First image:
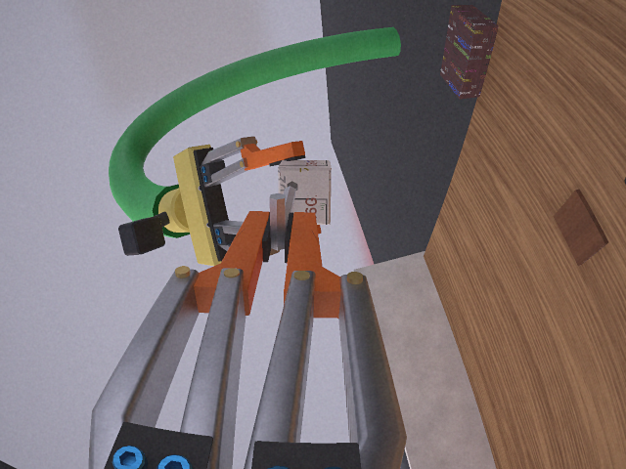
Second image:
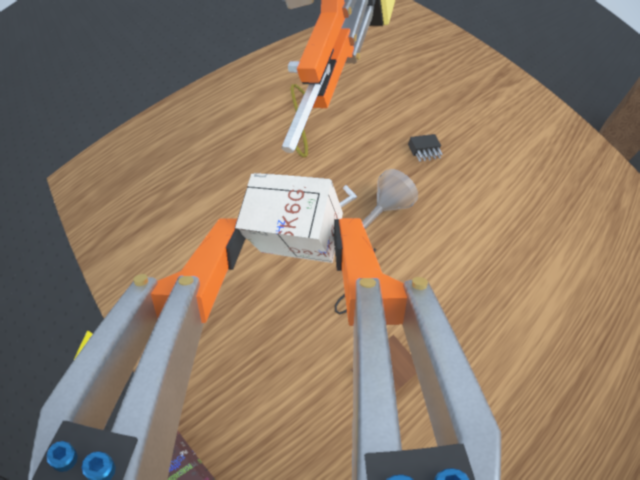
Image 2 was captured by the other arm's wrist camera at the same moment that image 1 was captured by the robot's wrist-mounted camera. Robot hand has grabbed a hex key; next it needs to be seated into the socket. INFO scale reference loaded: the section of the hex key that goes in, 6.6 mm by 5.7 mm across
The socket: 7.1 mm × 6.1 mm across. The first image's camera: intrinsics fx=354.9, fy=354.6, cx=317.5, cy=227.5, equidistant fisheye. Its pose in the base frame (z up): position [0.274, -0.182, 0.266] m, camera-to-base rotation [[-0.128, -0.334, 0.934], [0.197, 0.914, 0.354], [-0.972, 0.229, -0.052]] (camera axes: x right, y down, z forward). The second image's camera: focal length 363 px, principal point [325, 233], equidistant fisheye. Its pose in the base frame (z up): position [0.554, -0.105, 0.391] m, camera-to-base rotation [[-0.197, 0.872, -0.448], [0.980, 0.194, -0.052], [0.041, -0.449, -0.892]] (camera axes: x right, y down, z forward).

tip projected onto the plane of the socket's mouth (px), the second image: [277, 182]
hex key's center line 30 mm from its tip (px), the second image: [308, 99]
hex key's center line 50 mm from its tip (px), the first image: [278, 237]
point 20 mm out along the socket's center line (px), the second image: [293, 144]
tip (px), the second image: [287, 149]
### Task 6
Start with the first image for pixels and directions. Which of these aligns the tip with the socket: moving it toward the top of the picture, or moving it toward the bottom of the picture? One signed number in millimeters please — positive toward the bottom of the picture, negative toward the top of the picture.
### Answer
2.0
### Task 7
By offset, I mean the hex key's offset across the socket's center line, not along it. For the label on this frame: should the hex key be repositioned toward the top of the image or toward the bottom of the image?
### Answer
Bottom
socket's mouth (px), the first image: [292, 187]
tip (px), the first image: [290, 191]
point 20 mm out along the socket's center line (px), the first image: [289, 196]
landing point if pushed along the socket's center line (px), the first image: [292, 183]
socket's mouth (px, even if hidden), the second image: [282, 183]
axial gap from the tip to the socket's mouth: 17.0 mm
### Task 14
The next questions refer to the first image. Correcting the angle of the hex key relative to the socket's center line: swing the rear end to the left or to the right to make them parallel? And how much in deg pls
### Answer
right, 1°
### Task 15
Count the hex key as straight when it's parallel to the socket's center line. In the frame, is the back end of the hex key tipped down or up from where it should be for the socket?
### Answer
down
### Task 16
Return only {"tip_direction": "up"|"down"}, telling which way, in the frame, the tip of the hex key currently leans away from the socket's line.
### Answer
{"tip_direction": "up"}
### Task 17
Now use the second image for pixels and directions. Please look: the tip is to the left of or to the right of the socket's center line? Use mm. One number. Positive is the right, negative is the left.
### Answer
-1.8
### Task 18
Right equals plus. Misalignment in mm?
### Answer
-1.8 mm
